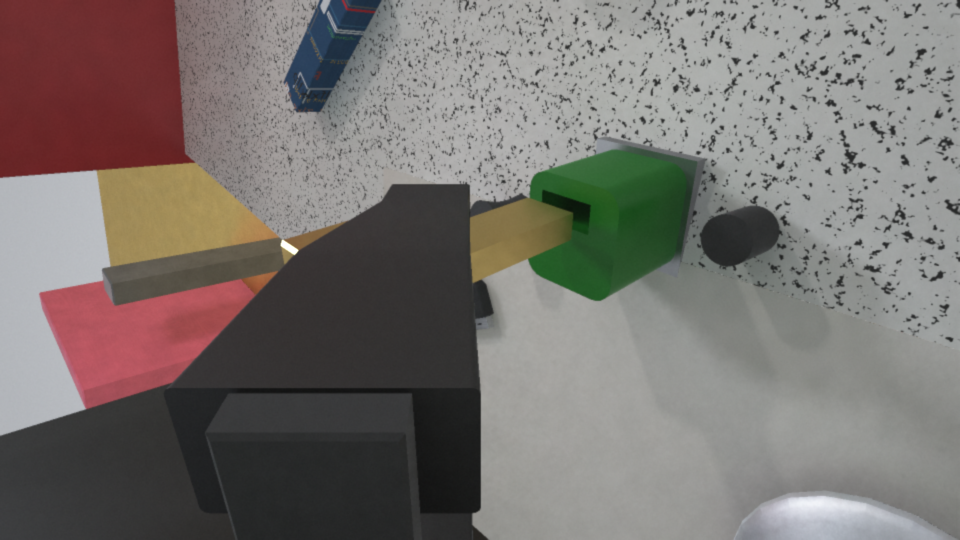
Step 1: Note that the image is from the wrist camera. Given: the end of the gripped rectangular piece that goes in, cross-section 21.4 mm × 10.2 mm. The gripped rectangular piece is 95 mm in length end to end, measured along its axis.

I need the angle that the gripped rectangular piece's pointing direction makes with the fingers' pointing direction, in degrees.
47
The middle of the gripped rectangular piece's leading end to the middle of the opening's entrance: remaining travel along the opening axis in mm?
8.7 mm
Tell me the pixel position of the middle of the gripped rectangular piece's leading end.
[549, 218]
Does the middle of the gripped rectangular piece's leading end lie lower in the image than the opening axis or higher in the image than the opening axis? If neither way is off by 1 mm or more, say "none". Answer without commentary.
none
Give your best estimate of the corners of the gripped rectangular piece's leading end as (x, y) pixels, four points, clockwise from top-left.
[527, 197], [573, 213], [571, 239], [526, 222]
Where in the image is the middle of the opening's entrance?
[564, 211]
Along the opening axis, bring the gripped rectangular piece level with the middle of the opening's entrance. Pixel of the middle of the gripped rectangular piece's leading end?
[564, 212]
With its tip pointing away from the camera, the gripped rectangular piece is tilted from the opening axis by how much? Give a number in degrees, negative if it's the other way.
0
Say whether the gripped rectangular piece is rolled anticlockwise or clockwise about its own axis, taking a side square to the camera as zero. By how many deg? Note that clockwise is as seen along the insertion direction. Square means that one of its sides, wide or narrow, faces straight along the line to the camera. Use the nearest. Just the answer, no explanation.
32 deg clockwise
